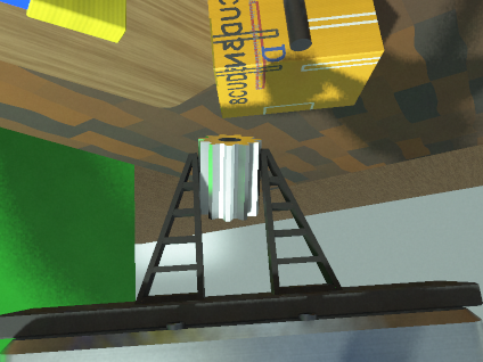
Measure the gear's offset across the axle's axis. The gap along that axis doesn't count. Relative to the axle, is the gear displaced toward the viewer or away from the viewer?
Away from the viewer
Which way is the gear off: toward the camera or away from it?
Away from the camera, 19 mm.
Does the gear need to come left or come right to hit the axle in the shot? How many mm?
Right, 24 mm
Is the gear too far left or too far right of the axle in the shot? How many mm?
Left, 24 mm
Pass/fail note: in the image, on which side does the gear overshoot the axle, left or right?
Left
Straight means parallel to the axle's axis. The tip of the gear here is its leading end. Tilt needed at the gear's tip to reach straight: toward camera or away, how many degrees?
Away, 30°
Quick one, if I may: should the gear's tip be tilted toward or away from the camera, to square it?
Away
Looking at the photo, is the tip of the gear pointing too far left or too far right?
It's pointing too far right.
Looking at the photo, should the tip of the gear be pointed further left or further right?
It should be pointed further left.
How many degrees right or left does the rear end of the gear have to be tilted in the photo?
9° right.
